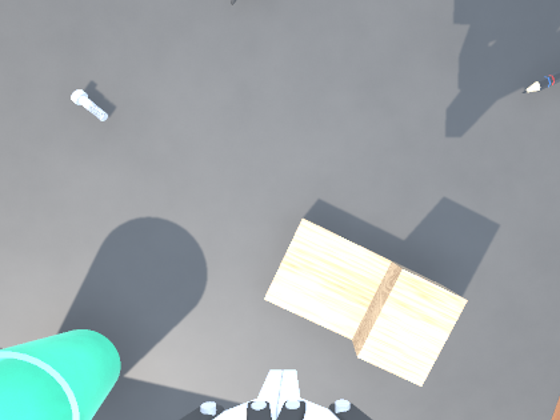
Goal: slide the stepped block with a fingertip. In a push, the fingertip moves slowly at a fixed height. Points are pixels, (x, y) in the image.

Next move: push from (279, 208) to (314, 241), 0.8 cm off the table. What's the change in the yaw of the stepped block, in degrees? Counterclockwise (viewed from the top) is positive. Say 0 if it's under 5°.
0
